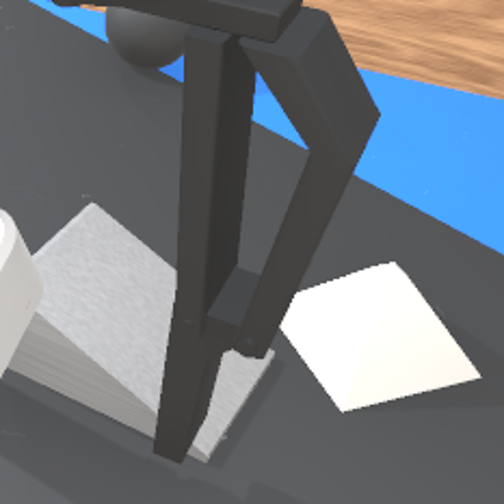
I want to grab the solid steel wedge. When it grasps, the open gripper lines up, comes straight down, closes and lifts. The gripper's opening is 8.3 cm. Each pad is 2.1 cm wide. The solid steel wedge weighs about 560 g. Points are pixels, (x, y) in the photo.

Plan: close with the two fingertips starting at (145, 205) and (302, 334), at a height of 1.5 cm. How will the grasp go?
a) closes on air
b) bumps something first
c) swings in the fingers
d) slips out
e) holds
a
